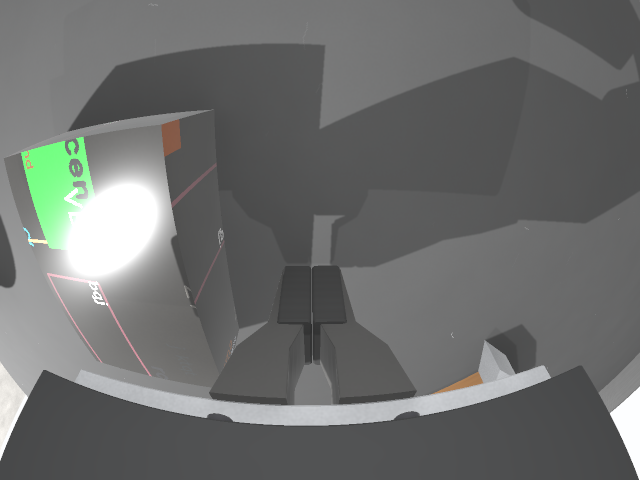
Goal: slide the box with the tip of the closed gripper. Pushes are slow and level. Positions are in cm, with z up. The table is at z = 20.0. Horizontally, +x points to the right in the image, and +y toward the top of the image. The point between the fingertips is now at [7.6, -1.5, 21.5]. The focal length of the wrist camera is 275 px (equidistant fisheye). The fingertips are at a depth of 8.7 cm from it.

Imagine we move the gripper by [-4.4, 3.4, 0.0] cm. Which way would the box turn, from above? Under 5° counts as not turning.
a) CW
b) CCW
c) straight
b
